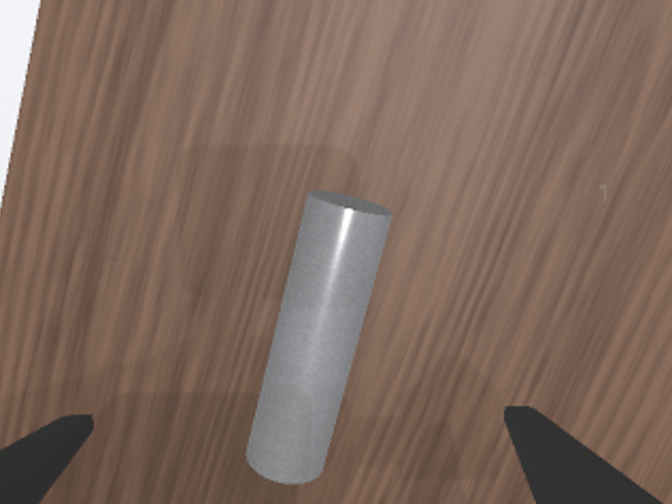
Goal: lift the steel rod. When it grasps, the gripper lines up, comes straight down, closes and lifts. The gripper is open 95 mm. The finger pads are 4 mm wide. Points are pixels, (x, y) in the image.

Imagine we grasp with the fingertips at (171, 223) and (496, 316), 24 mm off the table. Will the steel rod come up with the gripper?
No
